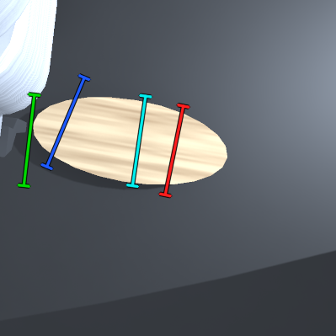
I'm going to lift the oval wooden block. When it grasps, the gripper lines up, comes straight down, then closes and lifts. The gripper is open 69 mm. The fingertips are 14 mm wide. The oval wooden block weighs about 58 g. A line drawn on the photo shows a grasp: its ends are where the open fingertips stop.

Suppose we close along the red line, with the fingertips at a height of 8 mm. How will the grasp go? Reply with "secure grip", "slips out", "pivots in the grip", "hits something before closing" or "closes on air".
secure grip
